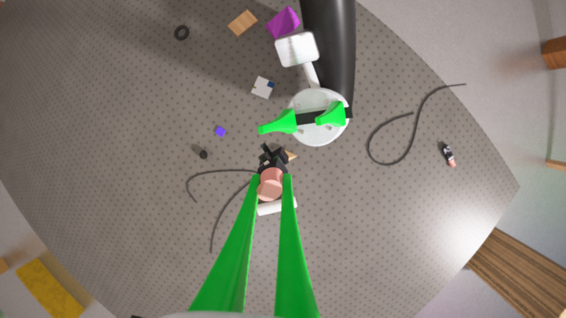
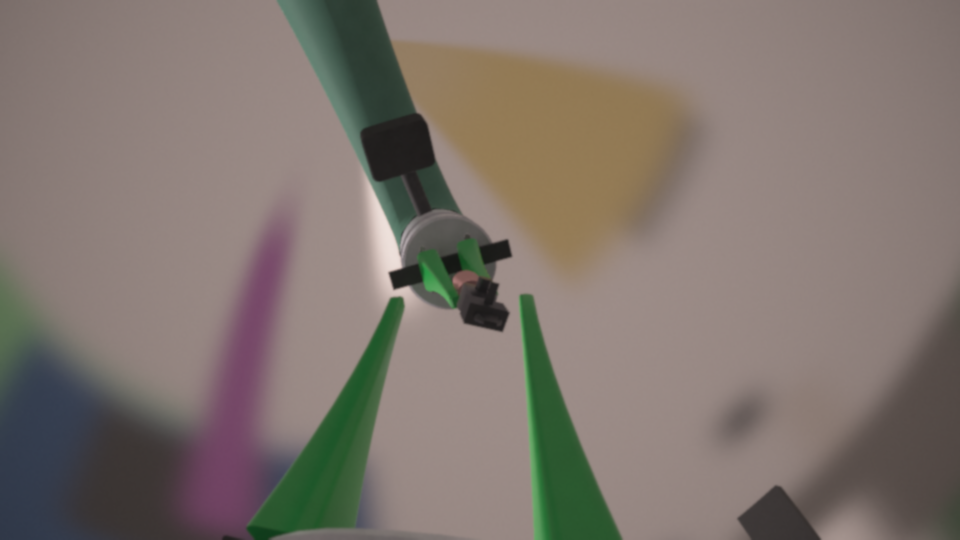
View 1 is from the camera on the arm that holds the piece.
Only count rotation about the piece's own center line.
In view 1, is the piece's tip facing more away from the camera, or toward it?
away

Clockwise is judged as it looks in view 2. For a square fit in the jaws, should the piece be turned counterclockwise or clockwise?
counterclockwise

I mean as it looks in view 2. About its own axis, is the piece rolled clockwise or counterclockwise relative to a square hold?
clockwise

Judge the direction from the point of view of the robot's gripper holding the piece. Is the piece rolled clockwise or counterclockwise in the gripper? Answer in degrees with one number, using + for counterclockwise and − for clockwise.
31

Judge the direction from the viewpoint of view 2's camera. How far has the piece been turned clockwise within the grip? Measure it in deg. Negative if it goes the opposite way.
31
